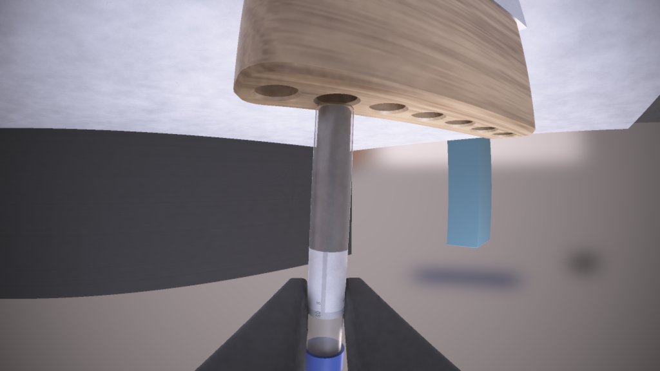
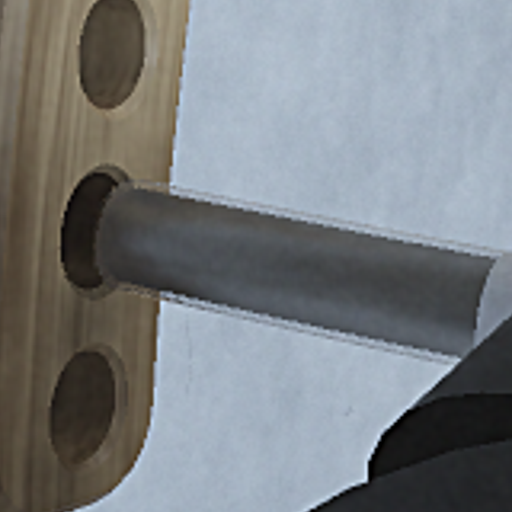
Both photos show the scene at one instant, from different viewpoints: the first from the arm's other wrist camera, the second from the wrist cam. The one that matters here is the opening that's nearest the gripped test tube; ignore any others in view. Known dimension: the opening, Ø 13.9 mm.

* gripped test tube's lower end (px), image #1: x=335, y=106
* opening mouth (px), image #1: x=337, y=100
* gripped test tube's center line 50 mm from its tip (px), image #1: x=328, y=251
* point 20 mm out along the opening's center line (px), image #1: x=337, y=159
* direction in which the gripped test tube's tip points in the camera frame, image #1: [0.05, -1.00, -0.01]
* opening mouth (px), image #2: x=101, y=232
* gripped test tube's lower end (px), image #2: x=120, y=232
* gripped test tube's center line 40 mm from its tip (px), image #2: x=424, y=297
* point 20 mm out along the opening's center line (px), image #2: x=242, y=257
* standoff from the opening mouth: 2 mm
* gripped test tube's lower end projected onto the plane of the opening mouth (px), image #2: x=110, y=230
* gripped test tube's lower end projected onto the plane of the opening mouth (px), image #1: x=335, y=102

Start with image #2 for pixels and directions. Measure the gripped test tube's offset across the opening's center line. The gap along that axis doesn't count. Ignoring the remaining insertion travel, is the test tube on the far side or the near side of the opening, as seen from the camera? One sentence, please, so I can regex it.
It is on the far side.

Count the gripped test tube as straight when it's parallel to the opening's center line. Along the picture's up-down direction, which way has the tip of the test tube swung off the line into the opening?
Upward

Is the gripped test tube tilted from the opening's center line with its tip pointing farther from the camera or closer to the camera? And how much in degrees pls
closer, 2°

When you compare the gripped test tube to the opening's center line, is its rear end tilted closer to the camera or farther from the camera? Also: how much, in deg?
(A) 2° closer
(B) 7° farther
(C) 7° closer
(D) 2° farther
D

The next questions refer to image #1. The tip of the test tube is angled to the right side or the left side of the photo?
It is angled to the right side.
